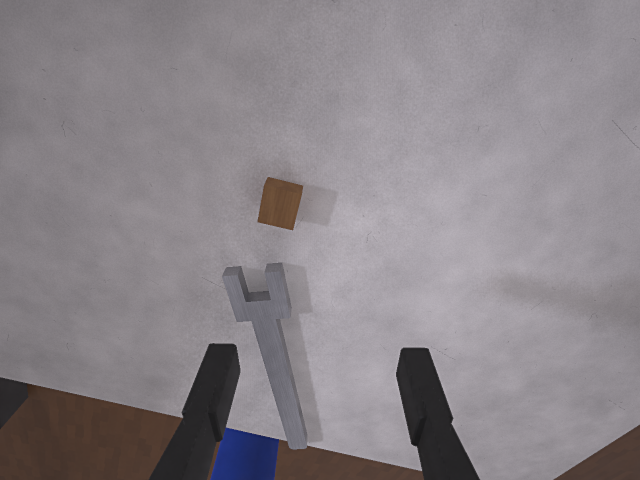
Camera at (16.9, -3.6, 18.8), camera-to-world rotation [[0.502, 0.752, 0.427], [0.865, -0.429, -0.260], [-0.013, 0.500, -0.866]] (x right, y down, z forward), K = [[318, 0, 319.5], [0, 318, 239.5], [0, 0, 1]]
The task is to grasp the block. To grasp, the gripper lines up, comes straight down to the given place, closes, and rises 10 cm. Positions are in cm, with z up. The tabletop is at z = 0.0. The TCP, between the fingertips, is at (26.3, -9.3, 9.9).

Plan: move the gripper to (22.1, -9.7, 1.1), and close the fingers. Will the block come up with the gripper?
Yes.

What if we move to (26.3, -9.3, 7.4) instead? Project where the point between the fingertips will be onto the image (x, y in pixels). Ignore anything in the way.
(319, 317)

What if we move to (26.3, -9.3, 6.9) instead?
(319, 310)
